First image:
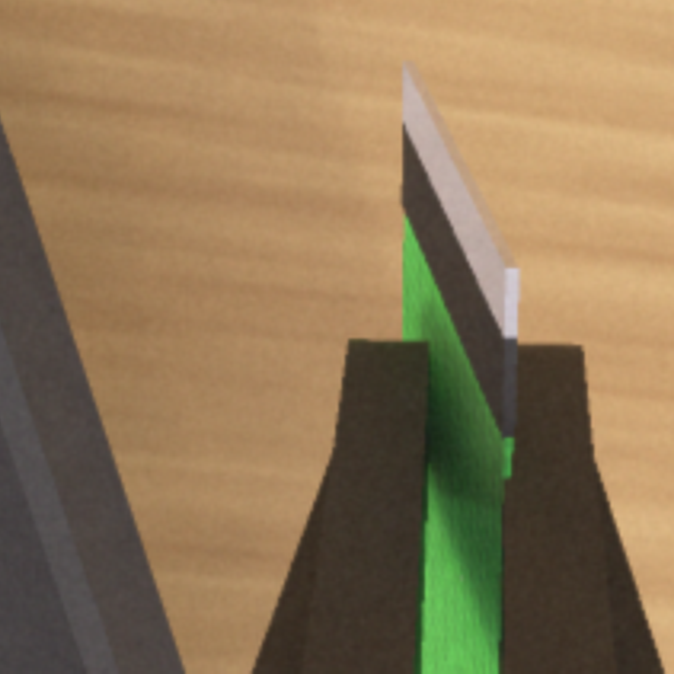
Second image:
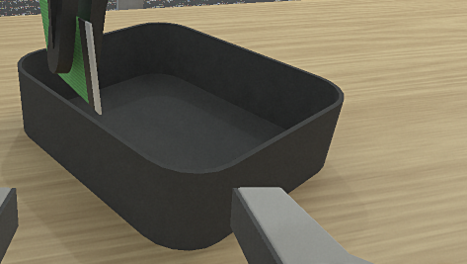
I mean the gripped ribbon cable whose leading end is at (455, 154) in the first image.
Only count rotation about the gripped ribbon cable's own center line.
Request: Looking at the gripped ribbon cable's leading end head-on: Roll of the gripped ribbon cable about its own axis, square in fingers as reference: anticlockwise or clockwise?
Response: Anticlockwise
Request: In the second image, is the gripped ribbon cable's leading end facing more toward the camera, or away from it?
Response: Toward
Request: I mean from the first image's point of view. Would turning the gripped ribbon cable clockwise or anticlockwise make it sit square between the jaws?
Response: Clockwise
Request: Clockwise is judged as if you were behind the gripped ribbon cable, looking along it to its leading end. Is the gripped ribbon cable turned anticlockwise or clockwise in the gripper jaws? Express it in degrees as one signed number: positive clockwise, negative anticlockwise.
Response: 13
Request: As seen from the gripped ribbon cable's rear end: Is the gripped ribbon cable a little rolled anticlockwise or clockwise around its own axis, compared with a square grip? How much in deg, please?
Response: Clockwise, 13°
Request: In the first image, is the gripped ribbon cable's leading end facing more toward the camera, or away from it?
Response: Toward
